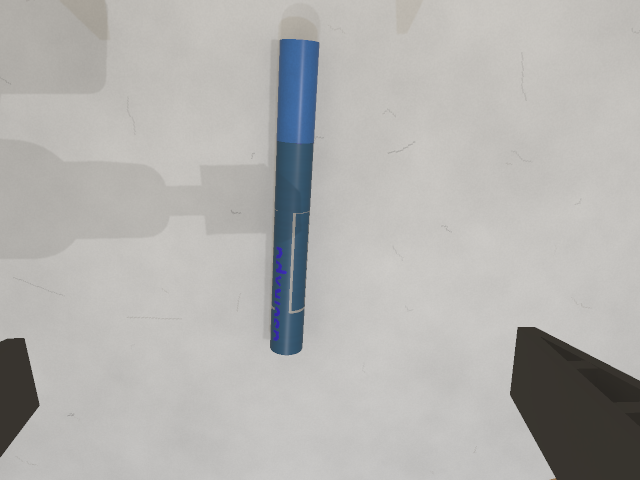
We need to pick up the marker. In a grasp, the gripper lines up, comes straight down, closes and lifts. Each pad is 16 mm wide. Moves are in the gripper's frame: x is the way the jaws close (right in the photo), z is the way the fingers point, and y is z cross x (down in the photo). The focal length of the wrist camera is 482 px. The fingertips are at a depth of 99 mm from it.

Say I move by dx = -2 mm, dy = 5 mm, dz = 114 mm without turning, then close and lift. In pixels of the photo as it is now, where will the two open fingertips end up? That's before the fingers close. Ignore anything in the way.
[177, 236] and [404, 231]

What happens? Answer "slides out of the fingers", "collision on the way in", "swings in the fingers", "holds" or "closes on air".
closes on air

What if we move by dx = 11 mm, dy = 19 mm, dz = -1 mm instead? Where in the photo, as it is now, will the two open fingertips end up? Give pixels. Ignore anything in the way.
[99, 452] and [560, 442]

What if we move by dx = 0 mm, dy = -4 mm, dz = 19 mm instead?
[74, 312] and [483, 303]

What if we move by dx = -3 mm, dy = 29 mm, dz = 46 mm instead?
[122, 372] and [436, 365]
